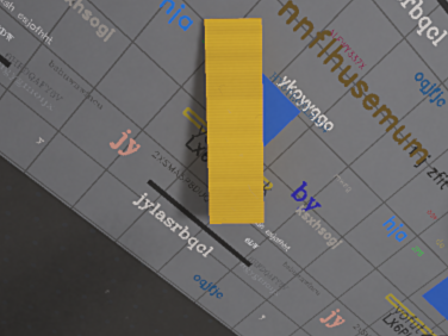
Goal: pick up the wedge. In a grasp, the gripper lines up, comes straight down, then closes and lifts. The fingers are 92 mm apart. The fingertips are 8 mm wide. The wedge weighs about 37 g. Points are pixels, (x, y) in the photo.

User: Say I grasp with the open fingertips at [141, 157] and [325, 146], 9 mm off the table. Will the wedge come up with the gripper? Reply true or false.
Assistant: true
